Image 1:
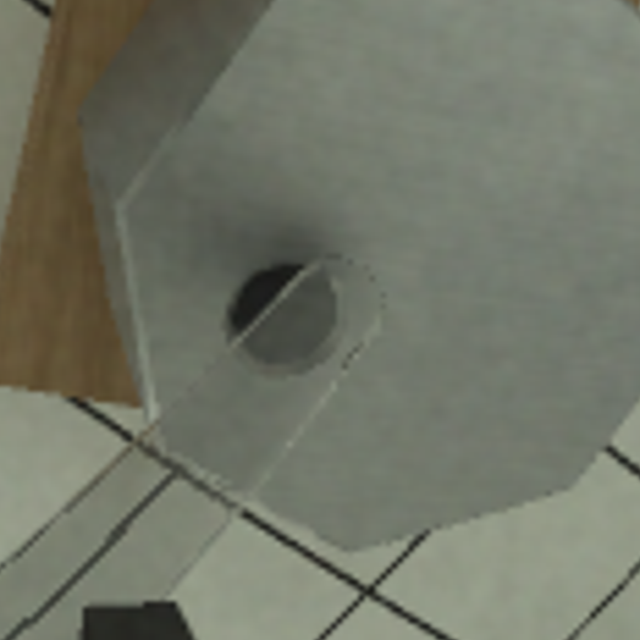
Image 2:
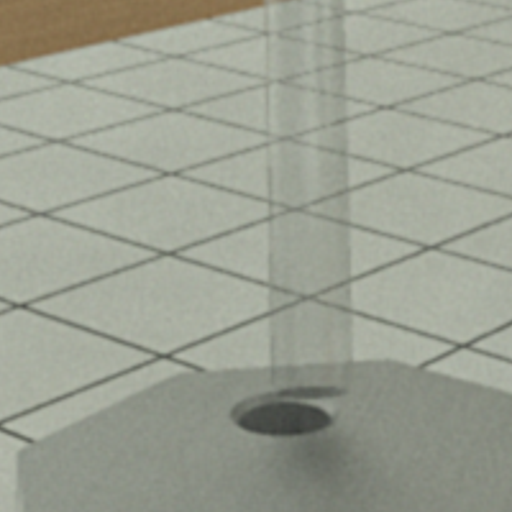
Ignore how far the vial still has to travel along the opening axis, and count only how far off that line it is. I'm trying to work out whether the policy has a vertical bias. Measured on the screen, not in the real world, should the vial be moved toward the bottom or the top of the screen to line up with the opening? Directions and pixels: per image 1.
Bottom

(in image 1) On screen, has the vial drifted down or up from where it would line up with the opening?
Up

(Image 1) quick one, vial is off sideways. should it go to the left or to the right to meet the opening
to the left

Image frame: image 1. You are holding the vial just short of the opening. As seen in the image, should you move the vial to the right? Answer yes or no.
No

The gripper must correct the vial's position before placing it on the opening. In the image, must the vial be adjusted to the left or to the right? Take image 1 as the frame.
To the left

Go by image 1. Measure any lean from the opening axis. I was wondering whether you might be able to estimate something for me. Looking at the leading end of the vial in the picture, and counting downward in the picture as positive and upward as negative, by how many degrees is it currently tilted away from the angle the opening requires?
-2.4°

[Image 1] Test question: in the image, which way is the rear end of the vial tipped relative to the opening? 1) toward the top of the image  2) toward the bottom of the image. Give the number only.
2

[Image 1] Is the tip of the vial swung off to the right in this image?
Yes.

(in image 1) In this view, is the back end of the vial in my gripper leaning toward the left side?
Yes
